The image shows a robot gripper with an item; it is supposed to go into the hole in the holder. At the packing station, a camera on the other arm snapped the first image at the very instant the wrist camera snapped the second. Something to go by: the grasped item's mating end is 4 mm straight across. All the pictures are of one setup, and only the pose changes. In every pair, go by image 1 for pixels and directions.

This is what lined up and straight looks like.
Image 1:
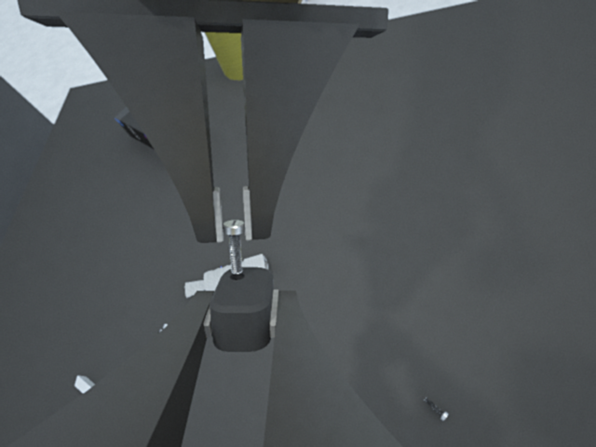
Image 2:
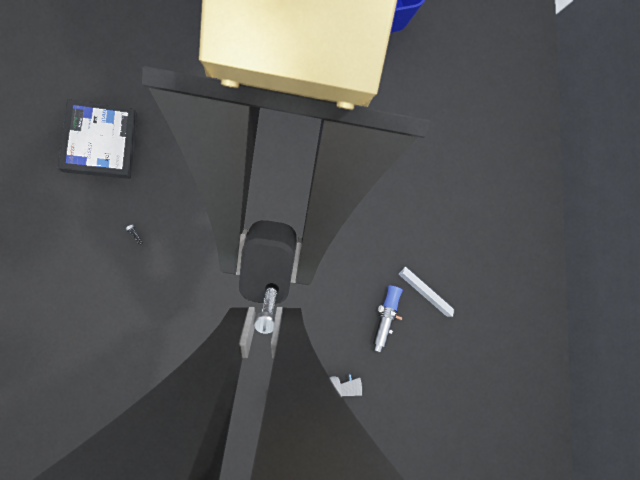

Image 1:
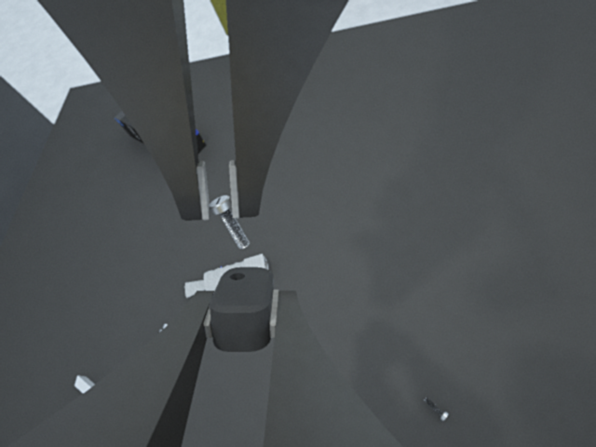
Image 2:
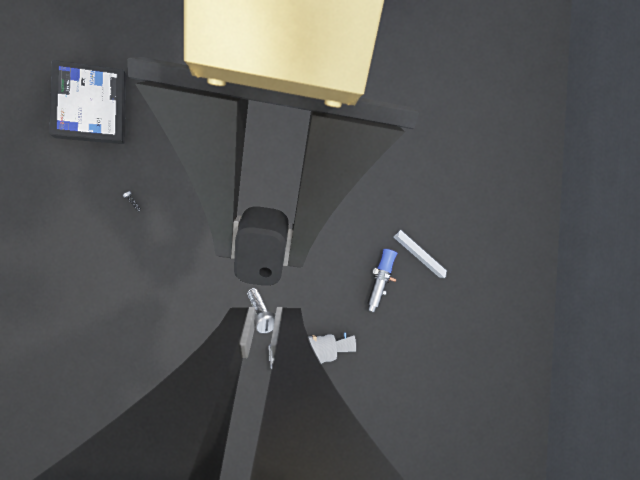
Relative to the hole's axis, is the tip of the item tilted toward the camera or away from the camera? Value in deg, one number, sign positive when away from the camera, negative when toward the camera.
4
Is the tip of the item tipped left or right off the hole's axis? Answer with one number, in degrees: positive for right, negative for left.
24
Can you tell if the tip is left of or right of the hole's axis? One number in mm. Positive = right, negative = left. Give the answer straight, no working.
3.2

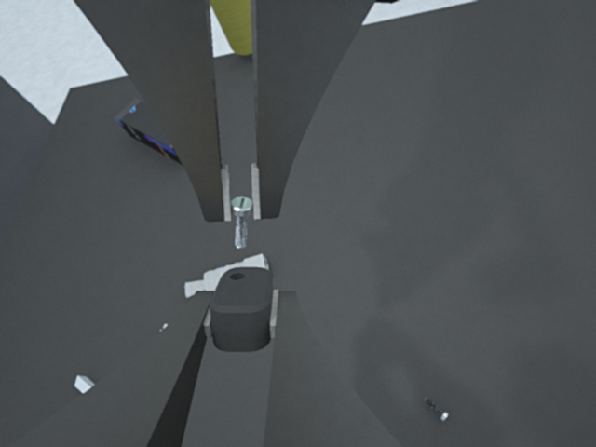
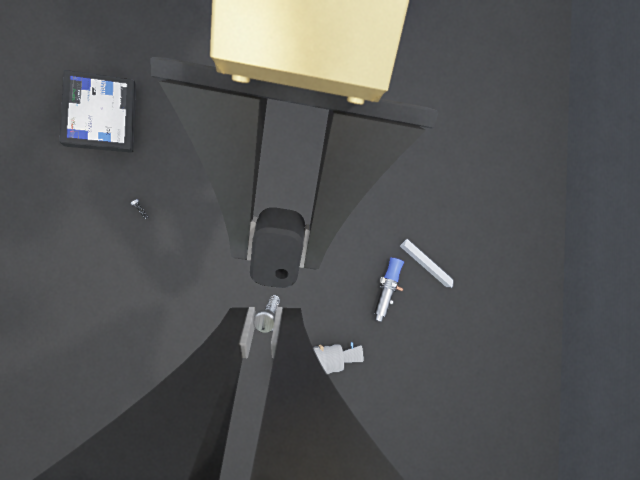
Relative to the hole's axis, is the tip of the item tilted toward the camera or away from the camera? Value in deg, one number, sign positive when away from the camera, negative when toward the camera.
20
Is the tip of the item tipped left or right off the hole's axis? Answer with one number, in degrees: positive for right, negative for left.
-4
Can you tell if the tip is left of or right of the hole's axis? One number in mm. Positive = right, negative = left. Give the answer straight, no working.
1.9

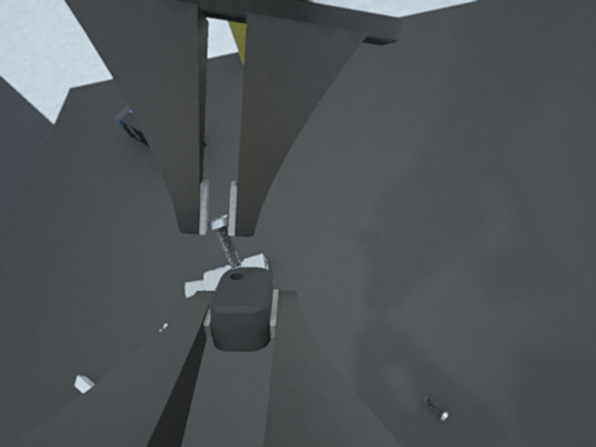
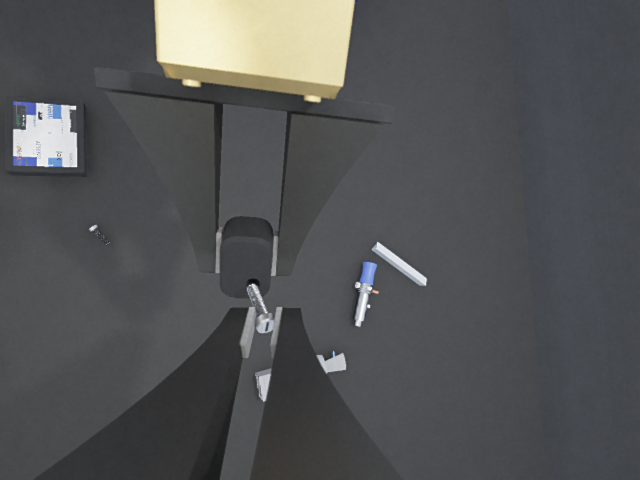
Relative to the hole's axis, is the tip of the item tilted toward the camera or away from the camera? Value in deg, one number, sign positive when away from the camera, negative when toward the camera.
-11
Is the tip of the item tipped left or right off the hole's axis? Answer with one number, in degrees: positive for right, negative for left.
17

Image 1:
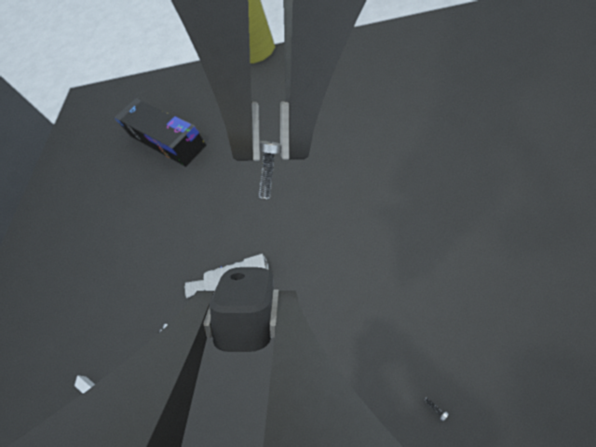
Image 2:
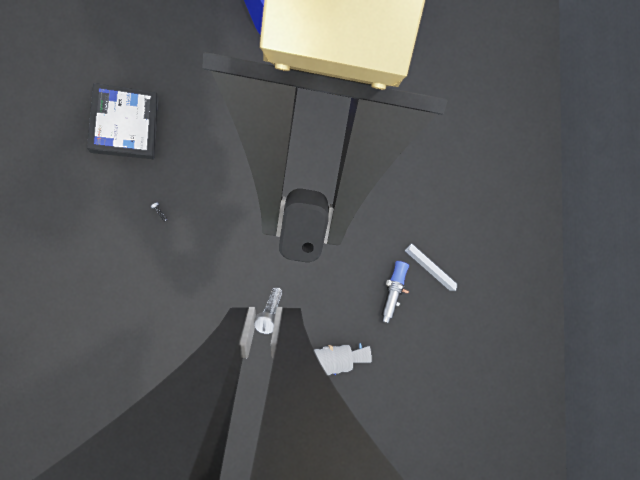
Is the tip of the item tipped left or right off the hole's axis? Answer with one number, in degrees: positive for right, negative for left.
-8
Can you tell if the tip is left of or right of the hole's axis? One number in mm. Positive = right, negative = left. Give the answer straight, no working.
10.8

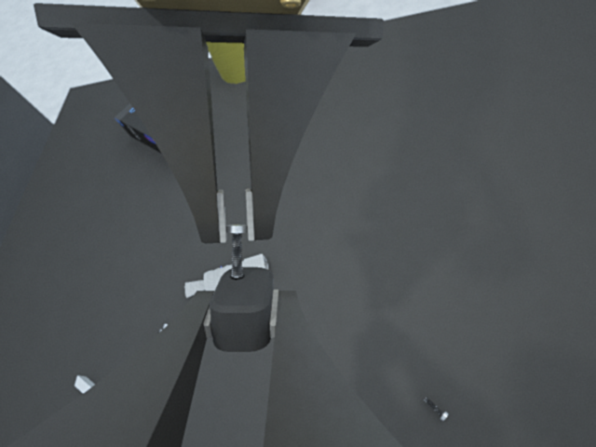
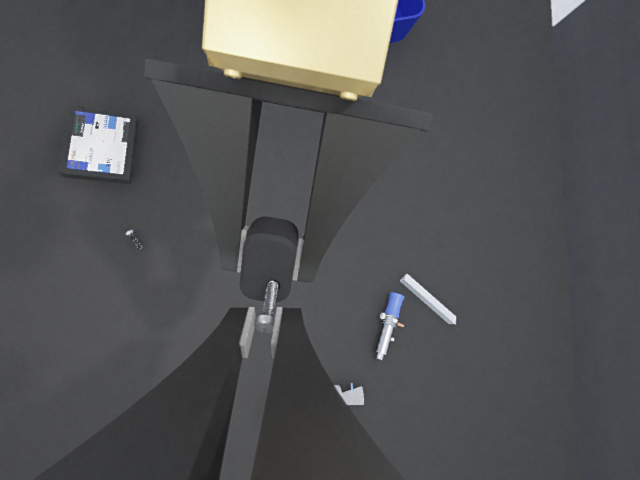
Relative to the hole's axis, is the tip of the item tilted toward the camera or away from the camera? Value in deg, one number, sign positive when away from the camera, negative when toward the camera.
-19
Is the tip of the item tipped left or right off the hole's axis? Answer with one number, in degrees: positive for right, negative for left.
-3
